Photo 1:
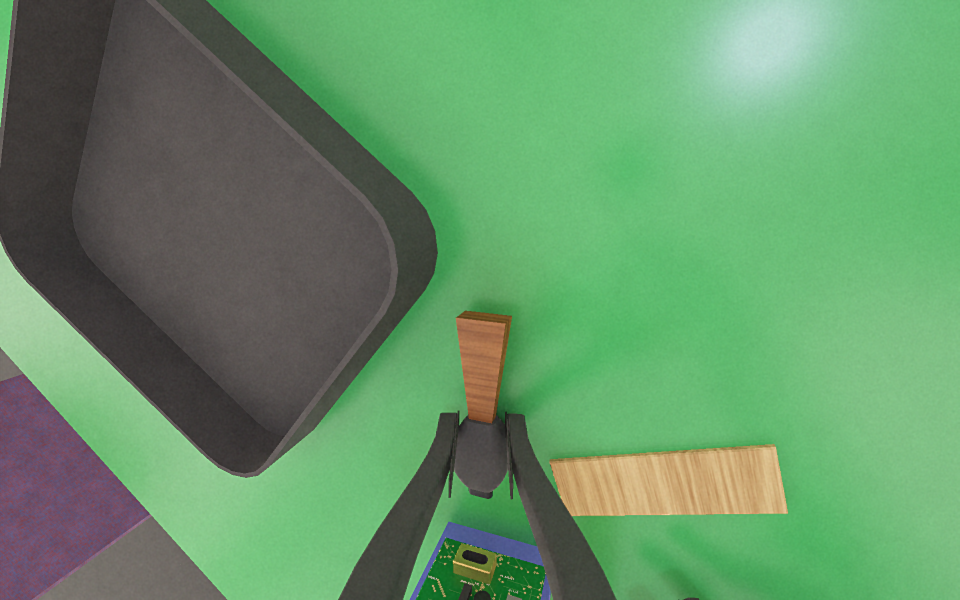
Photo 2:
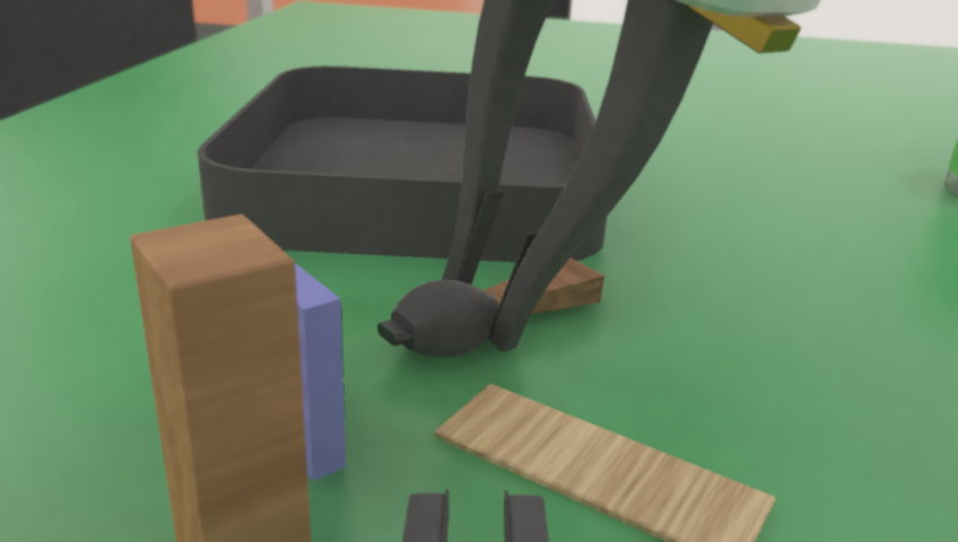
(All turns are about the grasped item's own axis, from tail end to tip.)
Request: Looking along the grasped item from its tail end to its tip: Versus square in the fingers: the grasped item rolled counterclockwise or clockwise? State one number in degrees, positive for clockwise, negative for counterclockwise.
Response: 18
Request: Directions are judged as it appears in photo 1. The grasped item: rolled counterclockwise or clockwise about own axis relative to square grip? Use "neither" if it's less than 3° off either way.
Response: Clockwise
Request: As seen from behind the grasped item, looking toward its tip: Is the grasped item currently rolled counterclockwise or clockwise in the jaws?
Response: Clockwise
